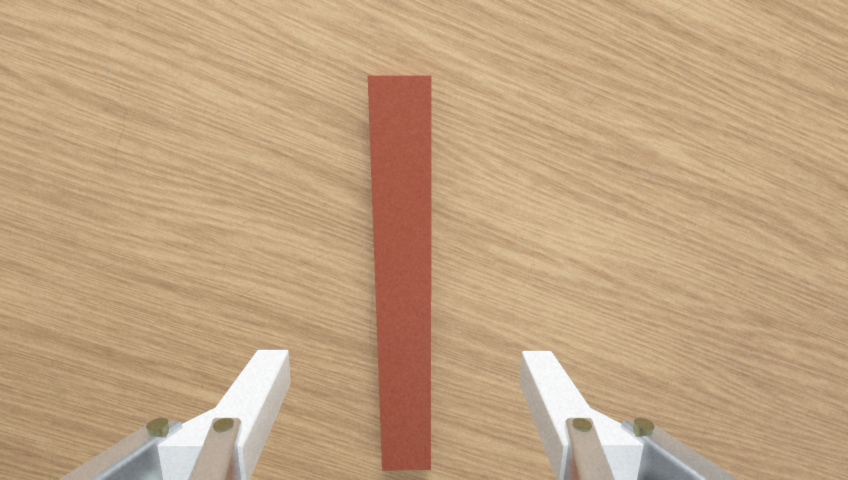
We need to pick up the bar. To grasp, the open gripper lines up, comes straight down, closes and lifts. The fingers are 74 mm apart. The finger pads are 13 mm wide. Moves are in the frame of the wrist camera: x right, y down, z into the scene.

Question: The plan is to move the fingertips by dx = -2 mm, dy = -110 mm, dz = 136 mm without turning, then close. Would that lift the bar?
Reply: Yes

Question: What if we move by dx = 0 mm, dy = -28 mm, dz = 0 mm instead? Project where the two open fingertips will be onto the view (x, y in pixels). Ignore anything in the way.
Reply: (289, 279) and (520, 281)

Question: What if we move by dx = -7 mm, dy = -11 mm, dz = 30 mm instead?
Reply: (293, 317) and (486, 318)

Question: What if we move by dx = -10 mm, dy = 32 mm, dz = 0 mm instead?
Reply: (258, 467) and (489, 466)

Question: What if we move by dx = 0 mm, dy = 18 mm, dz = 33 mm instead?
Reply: (313, 391) and (502, 391)

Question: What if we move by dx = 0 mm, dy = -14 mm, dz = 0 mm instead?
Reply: (289, 322) and (520, 323)

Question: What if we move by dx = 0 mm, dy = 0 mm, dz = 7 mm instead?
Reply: (296, 362) and (517, 362)

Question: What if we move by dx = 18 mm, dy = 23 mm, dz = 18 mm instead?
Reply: (354, 417) and (559, 417)

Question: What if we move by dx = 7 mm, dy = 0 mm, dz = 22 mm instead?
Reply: (324, 350) and (525, 351)
